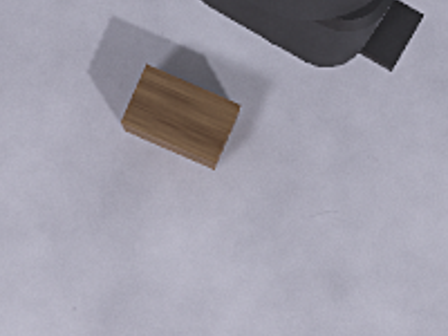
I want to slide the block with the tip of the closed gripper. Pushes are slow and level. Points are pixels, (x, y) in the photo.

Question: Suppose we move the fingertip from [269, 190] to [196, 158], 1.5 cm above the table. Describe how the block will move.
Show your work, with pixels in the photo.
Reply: In the photo, it goes mostly left.
The center of mass is at [181, 118].
The push's line passes below the center of mass.
Pushing left, below the center of mass, turns it clockwise.
Answer: It slides, and turns clockwise by about 15° (seen from above).
